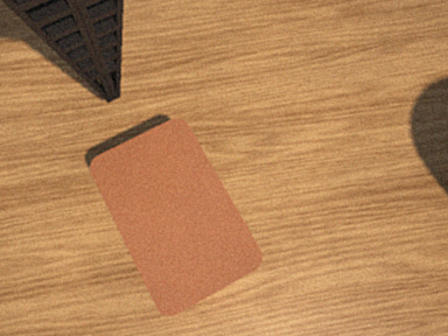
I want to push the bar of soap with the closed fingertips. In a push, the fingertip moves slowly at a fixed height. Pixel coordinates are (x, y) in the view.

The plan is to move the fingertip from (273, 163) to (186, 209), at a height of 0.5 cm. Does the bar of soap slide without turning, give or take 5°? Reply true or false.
true
